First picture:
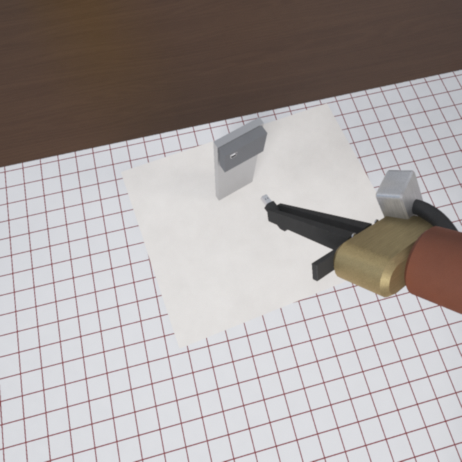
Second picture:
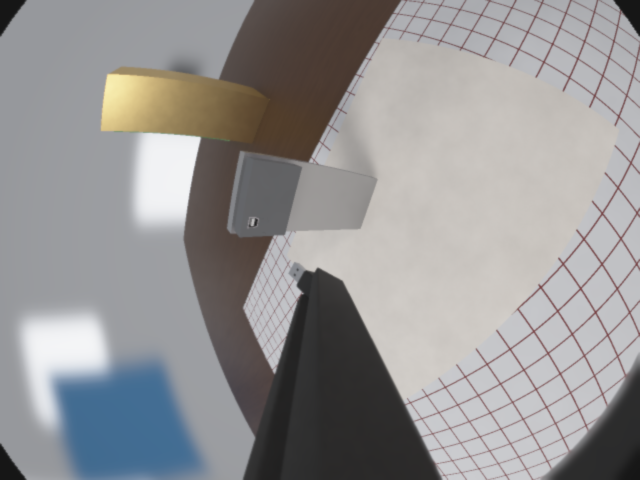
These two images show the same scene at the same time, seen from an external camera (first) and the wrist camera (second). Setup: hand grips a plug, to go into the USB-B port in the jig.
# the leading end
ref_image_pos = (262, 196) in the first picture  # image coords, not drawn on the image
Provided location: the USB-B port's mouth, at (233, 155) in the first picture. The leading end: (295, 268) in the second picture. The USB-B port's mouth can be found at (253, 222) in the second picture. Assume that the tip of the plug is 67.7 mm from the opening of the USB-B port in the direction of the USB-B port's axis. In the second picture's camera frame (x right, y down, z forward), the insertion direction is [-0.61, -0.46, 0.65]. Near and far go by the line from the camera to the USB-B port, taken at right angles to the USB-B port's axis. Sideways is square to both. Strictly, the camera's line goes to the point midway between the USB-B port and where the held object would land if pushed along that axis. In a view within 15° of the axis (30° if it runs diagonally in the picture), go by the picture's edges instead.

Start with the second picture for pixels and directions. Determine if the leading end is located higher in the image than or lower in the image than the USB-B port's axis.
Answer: lower

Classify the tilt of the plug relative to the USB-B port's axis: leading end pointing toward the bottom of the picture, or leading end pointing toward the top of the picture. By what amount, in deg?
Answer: 0.5° down

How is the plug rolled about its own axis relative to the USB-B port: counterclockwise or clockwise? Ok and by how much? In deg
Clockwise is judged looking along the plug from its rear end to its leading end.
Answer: Can't tell exactly from this view: probably between 40.0° clockwise and 11.0° clockwise. A closer look or another angle would help.

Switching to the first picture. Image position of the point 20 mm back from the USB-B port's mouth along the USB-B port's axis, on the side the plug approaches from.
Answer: (241, 167)

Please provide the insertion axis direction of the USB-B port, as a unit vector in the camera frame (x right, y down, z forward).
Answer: [-0.53, -0.82, 0.24]

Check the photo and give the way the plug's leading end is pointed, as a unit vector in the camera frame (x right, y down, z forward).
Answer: [-0.56, -0.79, 0.26]

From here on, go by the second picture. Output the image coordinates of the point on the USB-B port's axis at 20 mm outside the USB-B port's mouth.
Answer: (263, 233)

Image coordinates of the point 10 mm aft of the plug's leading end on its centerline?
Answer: (304, 277)

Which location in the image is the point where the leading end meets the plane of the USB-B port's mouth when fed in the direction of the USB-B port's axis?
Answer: (250, 222)

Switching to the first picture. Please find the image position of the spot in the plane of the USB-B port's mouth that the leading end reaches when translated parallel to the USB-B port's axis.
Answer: (233, 154)
